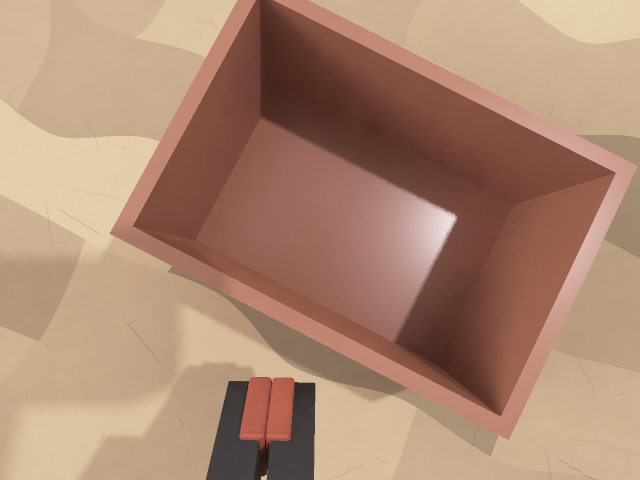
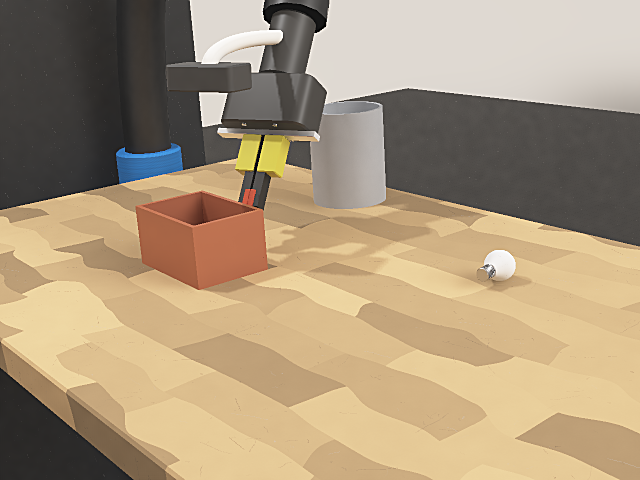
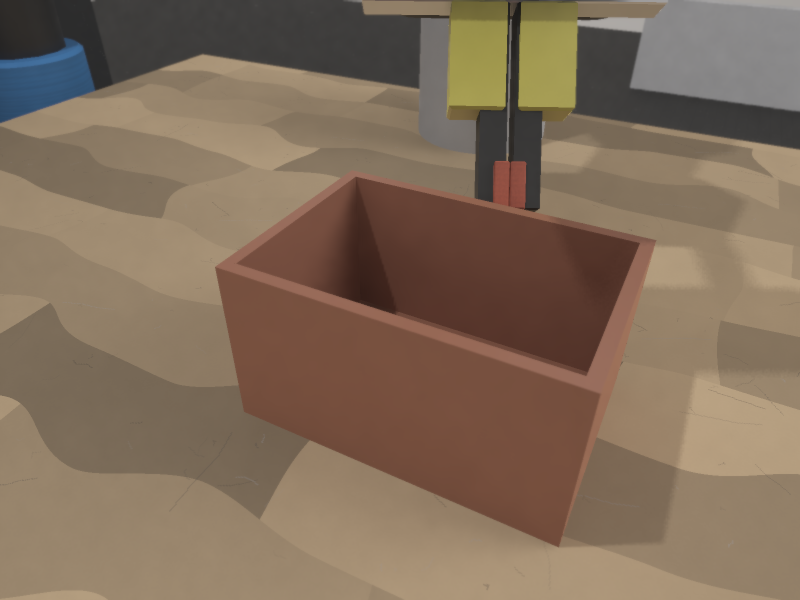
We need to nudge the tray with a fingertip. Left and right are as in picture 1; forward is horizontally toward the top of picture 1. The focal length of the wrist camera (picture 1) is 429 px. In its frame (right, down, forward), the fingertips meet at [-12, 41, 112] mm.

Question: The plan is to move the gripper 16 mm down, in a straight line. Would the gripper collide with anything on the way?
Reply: No.

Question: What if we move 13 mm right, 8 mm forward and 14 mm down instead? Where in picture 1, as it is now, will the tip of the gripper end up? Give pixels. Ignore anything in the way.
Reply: [321, 355]

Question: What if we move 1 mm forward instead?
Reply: [273, 391]
